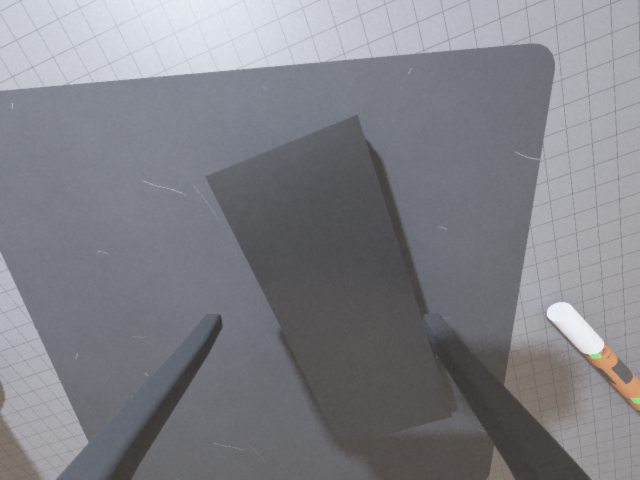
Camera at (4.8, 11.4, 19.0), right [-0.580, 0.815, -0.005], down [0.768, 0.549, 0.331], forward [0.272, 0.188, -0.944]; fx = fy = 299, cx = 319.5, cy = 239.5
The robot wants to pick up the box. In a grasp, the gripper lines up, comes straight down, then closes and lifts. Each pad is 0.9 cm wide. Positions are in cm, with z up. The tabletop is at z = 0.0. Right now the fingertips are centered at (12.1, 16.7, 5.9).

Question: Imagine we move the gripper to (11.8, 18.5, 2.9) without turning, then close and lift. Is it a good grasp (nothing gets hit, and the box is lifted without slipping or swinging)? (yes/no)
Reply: yes

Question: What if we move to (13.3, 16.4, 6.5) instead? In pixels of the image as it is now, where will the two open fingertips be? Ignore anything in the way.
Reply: (202, 341) and (406, 341)

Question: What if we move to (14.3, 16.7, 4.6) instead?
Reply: (210, 334) and (389, 334)

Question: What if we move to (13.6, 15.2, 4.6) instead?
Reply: (193, 312) and (376, 311)

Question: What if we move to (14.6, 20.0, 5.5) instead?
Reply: (254, 376) and (435, 376)

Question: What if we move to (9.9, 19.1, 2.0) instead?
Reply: (291, 279) and (454, 279)

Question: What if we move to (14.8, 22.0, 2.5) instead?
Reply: (286, 357) and (438, 357)

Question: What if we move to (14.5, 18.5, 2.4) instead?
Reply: (245, 327) and (401, 327)

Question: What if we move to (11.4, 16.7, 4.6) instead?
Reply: (236, 299) and (423, 298)
